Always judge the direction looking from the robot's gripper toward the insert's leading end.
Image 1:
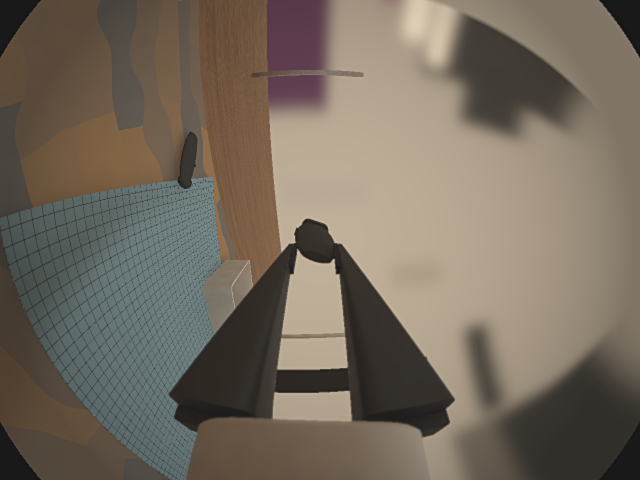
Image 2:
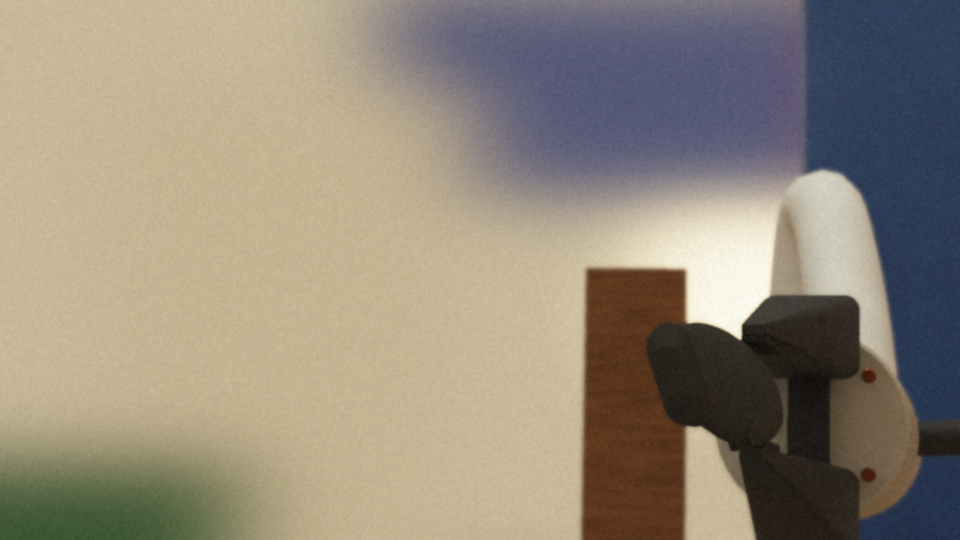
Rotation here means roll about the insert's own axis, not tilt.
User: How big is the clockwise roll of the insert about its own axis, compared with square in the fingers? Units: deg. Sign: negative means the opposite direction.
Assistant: 19.6
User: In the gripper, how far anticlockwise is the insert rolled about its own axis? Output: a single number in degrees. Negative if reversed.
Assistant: -19.6
